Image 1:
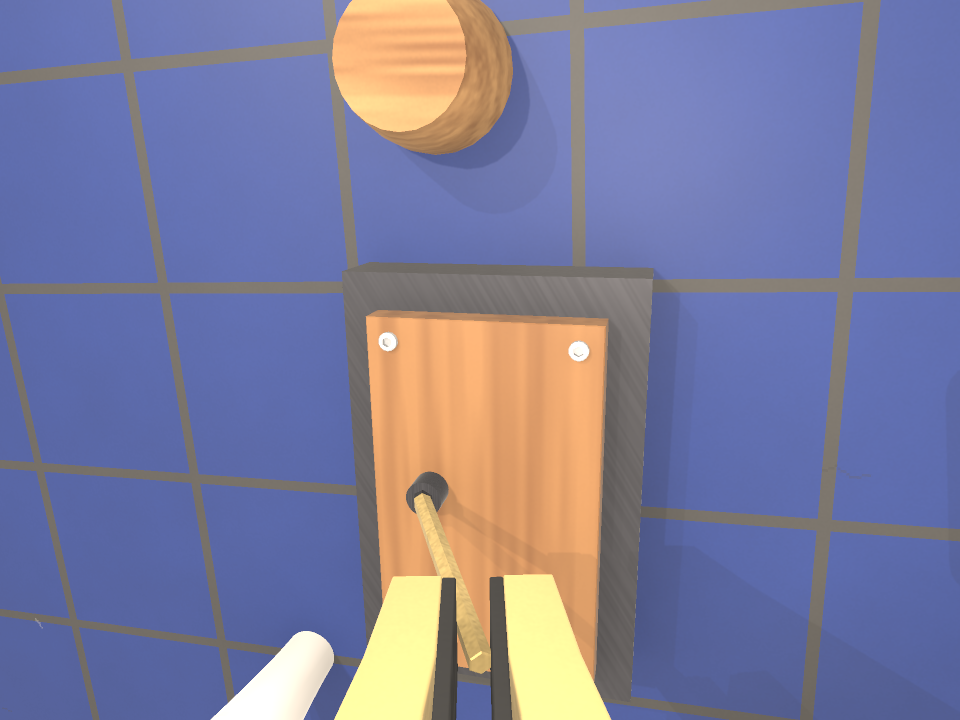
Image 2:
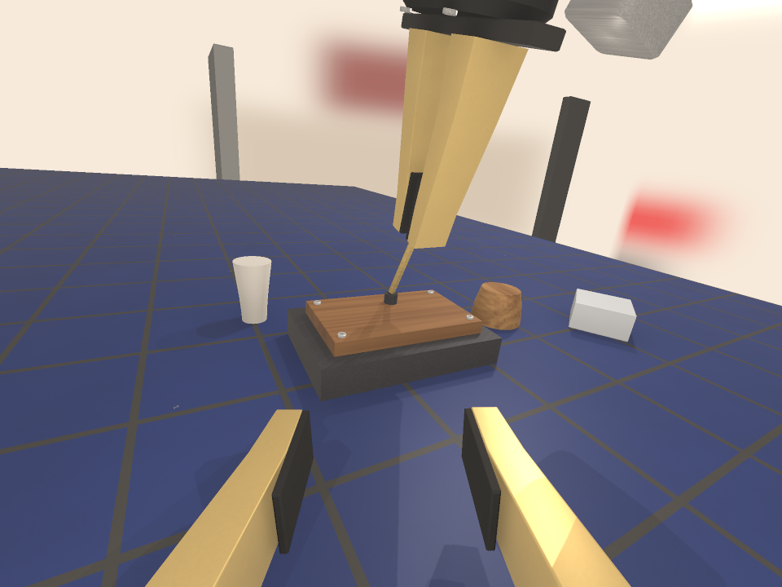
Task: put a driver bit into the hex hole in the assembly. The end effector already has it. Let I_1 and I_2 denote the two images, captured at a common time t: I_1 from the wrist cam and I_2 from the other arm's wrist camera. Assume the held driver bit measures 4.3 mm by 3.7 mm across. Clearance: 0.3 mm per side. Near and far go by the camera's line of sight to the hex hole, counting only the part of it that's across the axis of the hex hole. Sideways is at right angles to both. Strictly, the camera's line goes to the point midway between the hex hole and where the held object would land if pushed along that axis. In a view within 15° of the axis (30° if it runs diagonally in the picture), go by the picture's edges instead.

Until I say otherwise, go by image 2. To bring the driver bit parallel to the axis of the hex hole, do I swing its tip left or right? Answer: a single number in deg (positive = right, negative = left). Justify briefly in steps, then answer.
Tip at (391, 291)
30 mm back along its center line: (406, 256)
If it were straight, that would be at (396, 244)
The difference has a component of 11.2 px right
At about 1.72 px/mm, that's 11.2 / 1.72 = 6.5 mm
Its rear end leans asin(6.5 / 30) = 13° that way, so its tip points left
Answer: 13

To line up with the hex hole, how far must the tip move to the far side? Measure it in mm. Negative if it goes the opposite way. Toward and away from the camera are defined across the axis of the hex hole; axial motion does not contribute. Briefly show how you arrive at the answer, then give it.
Image 2: tip at (391, 291), hex hole at (391, 293)
Image 1: tip at (422, 501), hex hole at (423, 499)
Let g be the gap along the axis, d the offset away from image 2's camera, and s the offset to the right in image 2
s ≈ 0.1 mm
In image 2 it looks 0.9 mm out along the axis: 0.94 g + 0.35 d = 0.9
In image 1 it looks -0.1 mm across the axis (right is positive): -1.0 d - 0.09 s = -0.1
Solving: g = 0.9 mm, d = 0.1 mm
Answer: -0.1

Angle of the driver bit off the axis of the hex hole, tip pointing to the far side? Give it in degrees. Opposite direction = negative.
26
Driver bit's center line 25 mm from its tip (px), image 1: (443, 559)
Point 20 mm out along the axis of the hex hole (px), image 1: (391, 543)
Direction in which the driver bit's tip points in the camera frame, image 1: [-0.25, -0.27, 0.93]
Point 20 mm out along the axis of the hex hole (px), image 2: (394, 262)
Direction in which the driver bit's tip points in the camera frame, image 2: [-0.28, 0.65, 0.70]
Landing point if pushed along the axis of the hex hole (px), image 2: (391, 293)
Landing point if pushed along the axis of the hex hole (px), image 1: (423, 499)
